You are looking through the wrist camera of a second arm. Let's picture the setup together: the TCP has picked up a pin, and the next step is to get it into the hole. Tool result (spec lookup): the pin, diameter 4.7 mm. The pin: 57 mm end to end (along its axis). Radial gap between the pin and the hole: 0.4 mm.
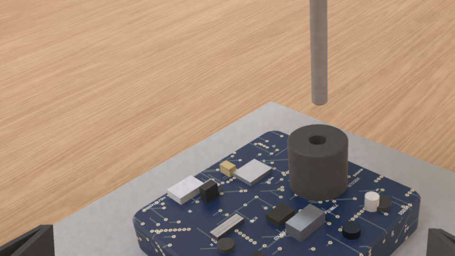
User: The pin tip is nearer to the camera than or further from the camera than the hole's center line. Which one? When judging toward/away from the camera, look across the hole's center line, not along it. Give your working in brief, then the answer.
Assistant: Lower end at (319, 102), hole at (317, 139)
Gap along the axis ≈ 11.8 mm
Pushed straight in, it lands at (320, 136)
Its miss has a component of 3.0 px further from the camera
Scale that way ≈ 1.77 px/mm
Offset = 3.0 / 1.77 = 1.7 mm
Answer: Further
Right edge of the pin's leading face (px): (325, 102)
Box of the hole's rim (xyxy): [308, 134, 326, 144]
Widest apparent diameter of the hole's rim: 18 px
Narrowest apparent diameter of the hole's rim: 10 px
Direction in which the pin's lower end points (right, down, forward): [0.10, 0.85, 0.51]
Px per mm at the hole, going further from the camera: 1.8
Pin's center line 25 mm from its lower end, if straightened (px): (318, 21)
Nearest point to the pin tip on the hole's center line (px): (316, 105)
